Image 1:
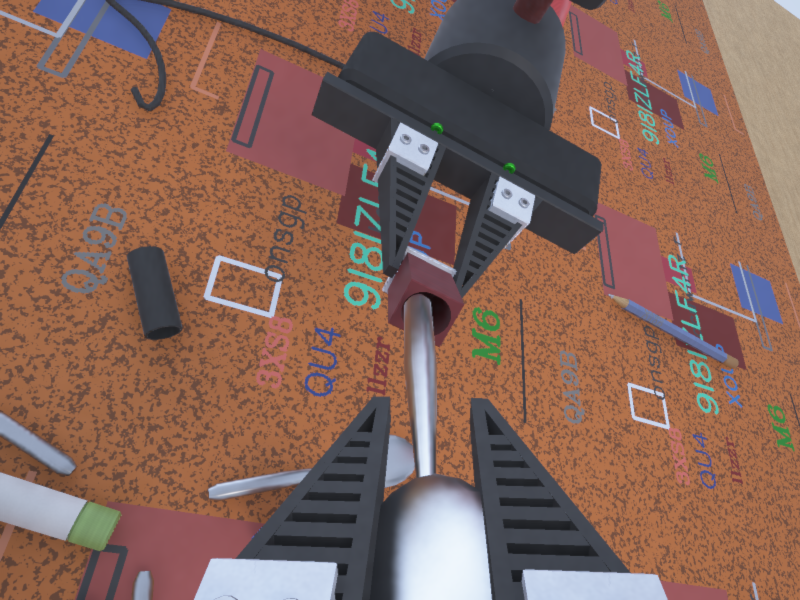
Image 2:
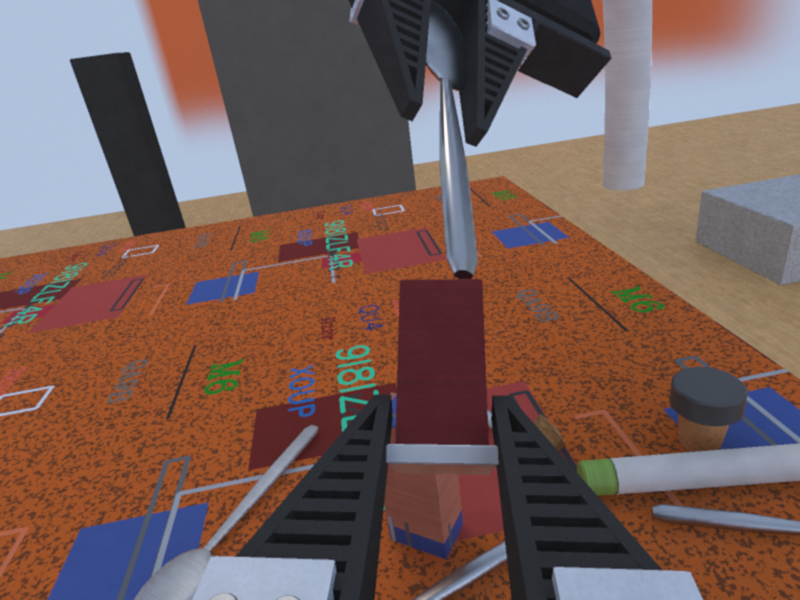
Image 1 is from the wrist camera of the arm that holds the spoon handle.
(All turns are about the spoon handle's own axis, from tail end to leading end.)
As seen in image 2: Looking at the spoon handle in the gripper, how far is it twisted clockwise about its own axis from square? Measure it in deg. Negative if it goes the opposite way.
15.2

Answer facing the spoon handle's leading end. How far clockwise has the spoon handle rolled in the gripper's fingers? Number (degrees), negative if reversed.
15.2

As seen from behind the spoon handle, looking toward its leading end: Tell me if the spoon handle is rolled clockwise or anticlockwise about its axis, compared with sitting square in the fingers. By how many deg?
anticlockwise, 15.2°
